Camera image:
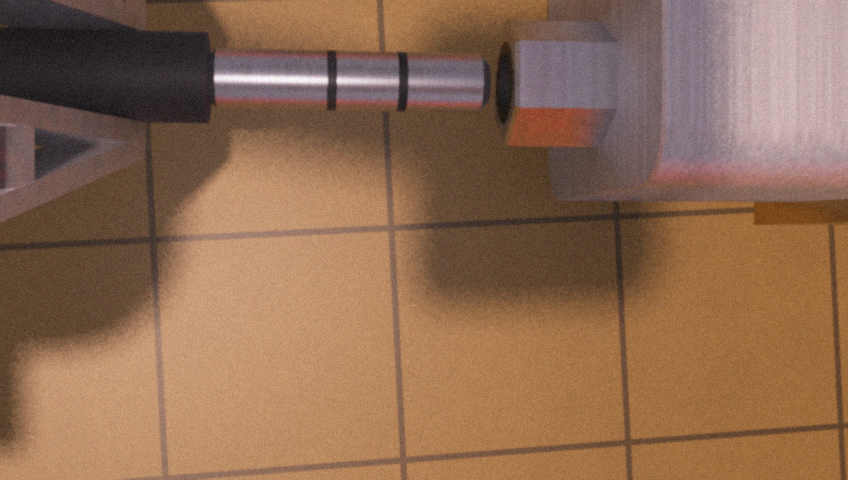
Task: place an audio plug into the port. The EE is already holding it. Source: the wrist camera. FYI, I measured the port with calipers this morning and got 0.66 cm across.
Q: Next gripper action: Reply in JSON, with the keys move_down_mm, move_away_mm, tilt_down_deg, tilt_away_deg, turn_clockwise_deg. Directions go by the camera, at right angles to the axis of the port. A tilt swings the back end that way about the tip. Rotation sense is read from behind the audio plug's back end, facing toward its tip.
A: {"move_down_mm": -0.1, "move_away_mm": 0.0, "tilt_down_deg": 0, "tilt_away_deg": 0, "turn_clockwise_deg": 0}
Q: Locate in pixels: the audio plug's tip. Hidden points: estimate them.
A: (487, 83)
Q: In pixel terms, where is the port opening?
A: (504, 82)
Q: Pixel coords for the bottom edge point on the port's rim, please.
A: (503, 112)
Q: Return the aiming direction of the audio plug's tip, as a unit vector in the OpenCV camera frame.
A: [0.99, 0.00, 0.12]
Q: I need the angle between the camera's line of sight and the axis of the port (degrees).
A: 79°
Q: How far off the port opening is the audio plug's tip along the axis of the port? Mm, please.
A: 1.9 mm
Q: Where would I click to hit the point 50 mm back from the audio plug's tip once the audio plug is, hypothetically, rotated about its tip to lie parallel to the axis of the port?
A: (10, 74)
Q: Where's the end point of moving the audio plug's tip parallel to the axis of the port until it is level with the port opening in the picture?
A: (504, 83)
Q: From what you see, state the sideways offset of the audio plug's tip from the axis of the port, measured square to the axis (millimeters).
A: 0.1 mm
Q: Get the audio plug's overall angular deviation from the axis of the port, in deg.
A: 0°
